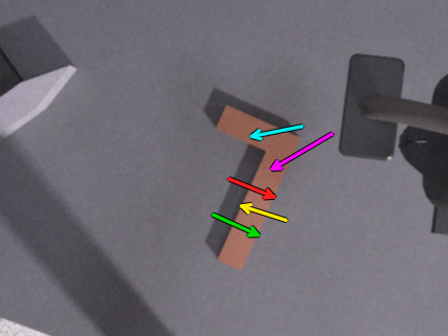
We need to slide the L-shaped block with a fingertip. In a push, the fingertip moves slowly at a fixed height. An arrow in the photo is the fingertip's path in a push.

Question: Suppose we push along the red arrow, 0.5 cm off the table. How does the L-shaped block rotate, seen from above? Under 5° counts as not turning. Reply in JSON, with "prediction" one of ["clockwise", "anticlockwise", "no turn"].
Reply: {"prediction": "anticlockwise"}
